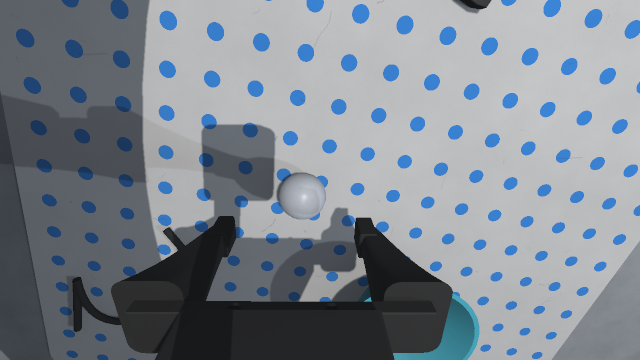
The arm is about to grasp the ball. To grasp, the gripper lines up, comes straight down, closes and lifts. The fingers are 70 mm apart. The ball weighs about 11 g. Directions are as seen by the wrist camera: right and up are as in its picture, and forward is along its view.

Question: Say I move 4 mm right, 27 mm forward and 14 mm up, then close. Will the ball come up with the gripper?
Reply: Yes.
